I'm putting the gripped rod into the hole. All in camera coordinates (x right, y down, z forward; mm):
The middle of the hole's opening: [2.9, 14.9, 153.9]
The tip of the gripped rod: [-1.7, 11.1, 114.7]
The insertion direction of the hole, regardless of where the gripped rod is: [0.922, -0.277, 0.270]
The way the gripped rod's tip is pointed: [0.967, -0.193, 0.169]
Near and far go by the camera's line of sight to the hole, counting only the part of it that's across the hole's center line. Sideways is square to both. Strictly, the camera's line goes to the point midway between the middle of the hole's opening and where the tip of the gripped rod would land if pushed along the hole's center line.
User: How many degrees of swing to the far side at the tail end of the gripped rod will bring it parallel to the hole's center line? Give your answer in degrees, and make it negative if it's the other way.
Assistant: -5
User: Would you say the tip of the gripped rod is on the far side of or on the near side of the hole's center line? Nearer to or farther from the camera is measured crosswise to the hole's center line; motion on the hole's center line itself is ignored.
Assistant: near side
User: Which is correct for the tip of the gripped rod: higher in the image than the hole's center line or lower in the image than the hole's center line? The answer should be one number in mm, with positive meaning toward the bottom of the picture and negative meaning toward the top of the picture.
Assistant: -1.4
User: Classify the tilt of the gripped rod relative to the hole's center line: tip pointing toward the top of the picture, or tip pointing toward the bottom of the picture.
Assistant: down
